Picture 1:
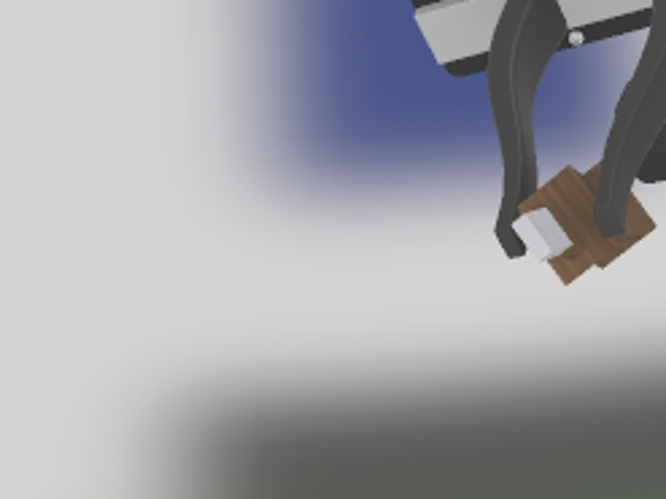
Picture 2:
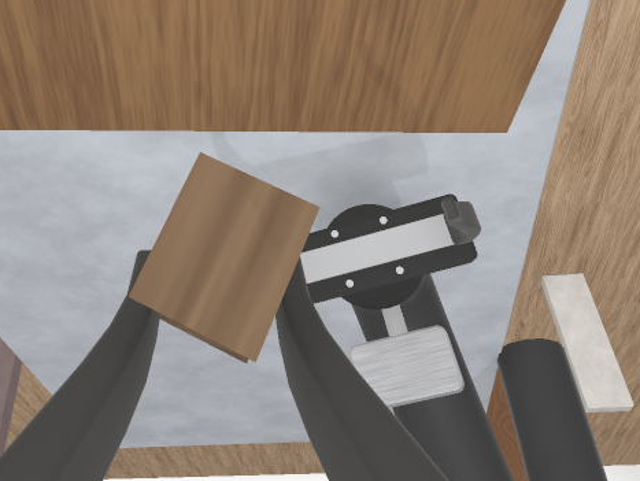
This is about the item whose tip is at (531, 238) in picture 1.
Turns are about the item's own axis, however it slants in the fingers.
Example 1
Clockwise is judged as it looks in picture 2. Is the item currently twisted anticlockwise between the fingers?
no
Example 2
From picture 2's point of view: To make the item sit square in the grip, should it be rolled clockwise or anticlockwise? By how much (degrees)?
25° anticlockwise
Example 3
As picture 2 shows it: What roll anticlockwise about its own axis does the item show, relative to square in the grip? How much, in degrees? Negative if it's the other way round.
-25
